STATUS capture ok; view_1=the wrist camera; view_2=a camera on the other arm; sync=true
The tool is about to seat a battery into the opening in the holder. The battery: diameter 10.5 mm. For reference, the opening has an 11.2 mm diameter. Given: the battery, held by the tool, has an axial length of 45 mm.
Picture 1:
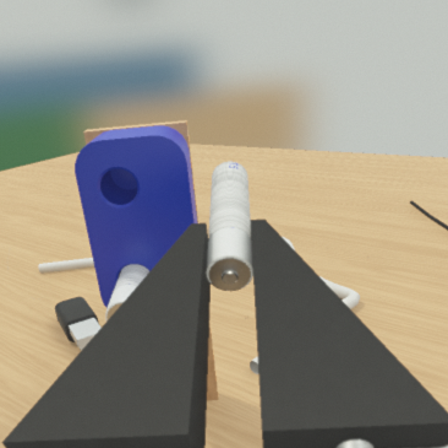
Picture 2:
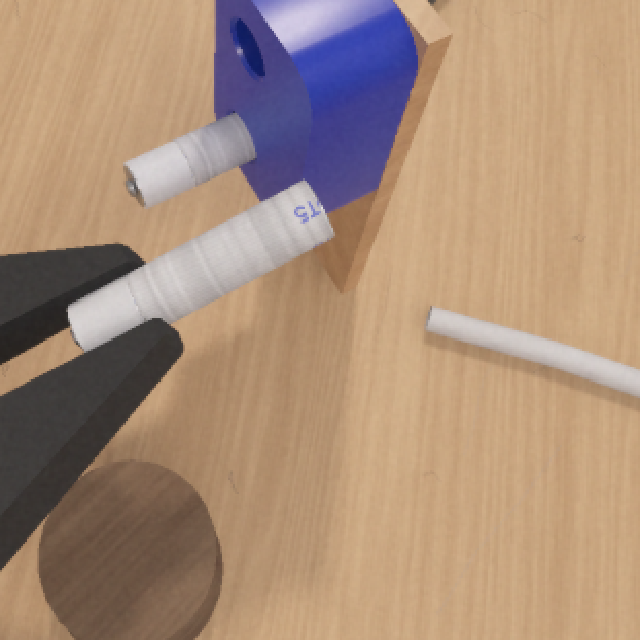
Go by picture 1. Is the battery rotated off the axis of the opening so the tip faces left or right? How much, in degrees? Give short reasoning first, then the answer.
Tip at [229, 177]
30 mm back along its center line: [229, 237]
If it were straight, that would be at [235, 206]
The difference has a component of 5.7 px left
At about 4.15 px/mm, that's 5.7 / 4.15 = 1.4 mm
Its back end leans asin(1.4 / 30) = 3° that way, so its tip points right
So: right, 3 deg
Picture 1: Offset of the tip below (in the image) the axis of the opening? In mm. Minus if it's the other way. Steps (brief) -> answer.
Tip at [229, 177], opening at [118, 187]
Gap along the axis ≈ 5.1 mm
Pushed straight in, it lands at [229, 173]
Its miss has a component of 13.1 px up in the image
Scale that way ≈ 3.29 px/mm
Offset = 13.1 / 3.29 = 4.0 mm
So: -4.0
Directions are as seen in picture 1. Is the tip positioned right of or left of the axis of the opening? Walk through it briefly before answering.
Tip at [229, 177], opening at [118, 187]
Gap along the axis ≈ 5.1 mm
Pushed straight in, it lands at [229, 173]
Its miss has a component of 111.1 px right
Scale that way ≈ 3.33 px/mm
Offset = 111.1 / 3.33 = 33.4 mm
So: right
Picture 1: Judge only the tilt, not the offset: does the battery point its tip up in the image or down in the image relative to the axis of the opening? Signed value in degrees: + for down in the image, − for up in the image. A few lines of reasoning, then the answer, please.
Tip at [229, 177]
30 mm back along its center line: [229, 237]
If it were straight, that would be at [235, 206]
The difference has a component of 32.7 px down in the image
At about 3.97 px/mm, that's 32.7 / 3.97 = 8.2 mm
Its back end leans asin(8.2 / 30) = 16° that way, so its tip points up in the image
So: -16
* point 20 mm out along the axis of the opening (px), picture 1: [106, 206]
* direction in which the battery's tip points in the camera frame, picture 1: [0.00, -0.63, 0.78]
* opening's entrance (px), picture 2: [247, 49]
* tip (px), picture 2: [321, 207]
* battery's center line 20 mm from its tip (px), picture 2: [212, 265]
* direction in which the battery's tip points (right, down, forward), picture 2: [0.88, -0.47, -0.02]
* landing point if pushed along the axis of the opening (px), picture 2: [348, 193]
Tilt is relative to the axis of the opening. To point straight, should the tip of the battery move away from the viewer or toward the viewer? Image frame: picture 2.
away
